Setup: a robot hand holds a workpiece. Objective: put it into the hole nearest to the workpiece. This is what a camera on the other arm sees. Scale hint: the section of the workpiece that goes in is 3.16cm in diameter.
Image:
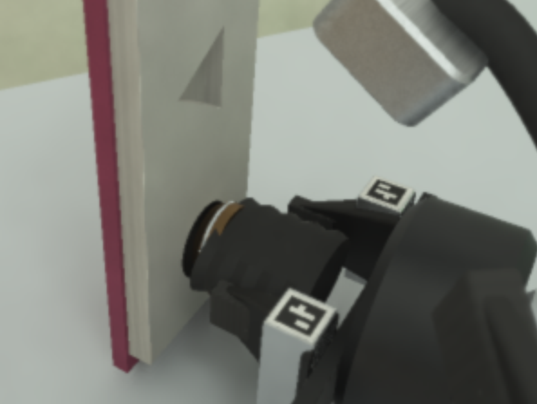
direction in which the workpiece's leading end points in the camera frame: [-0.86, -0.31, 0.41]
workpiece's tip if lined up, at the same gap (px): (205, 239)
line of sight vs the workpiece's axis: 68°
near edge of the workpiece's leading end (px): (197, 230)
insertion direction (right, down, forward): [-0.85, -0.31, 0.42]
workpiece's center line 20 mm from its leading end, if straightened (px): (254, 255)
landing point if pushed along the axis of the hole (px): (208, 235)
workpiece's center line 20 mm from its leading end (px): (255, 254)
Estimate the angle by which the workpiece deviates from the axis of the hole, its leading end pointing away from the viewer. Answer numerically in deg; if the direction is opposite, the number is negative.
-1
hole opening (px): (204, 239)
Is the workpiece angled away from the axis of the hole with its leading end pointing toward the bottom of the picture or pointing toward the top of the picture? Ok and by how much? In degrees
0°
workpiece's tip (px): (209, 235)
